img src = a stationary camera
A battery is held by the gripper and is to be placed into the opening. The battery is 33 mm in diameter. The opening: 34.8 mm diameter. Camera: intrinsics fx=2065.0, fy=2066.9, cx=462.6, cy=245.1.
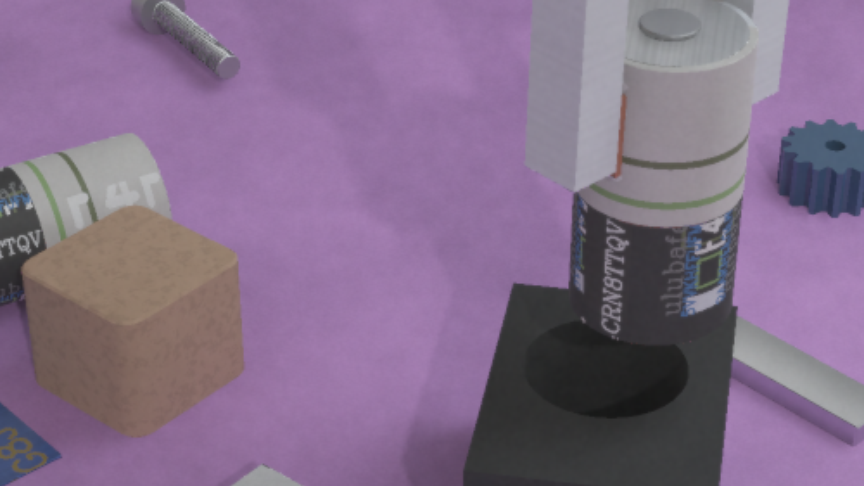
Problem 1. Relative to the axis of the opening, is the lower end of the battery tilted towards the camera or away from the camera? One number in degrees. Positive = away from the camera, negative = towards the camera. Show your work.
Lower end at [649, 298]
50 mm back along its center line: [665, 80]
If it were straight, that would be at [665, 80]
The difference has a component of 0.0 px towards the camera
At about 2.55 px/mm, that's 0.0 / 2.55 = 0.0 mm
Its back end leans asin(0.0 / 50) = 0° that way
=> 0

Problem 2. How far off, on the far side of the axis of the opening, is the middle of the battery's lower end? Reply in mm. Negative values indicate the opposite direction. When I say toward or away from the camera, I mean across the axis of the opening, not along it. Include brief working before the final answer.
Lower end at [649, 298], opening at [605, 366]
Gap along the axis ≈ 21.4 mm
Pushed straight in, it lands at [643, 383]
Its miss has a component of 13.8 px towards the camera
Scale that way ≈ 2.88 px/mm
Offset = 13.8 / 2.88 = 4.8 mm
=> -4.8

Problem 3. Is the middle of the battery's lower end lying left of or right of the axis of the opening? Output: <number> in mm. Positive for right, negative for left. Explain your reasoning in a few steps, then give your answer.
Lower end at [649, 298], opening at [605, 366]
Gap along the axis ≈ 21.4 mm
Pushed straight in, it lands at [643, 383]
Its miss has a component of 39.1 px right
Scale that way ≈ 4.82 px/mm
Offset = 39.1 / 4.82 = 8.1 mm
=> 8.1

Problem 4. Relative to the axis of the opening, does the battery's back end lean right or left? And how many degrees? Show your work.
Lower end at [649, 298]
50 mm back along its center line: [665, 80]
If it were straight, that would be at [665, 80]
The difference has a component of 0.0 px left
At about 5.33 px/mm, that's 0.0 / 5.33 = 0.0 mm
Its back end leans asin(0.0 / 50) = 0° that way
=> 0°
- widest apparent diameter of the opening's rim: 166 px
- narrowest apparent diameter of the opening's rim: 99 px
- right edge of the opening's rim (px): [688, 372]
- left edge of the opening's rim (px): [523, 361]
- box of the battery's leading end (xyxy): [568, 253, 731, 346]
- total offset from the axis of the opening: 9.4 mm
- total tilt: 0°
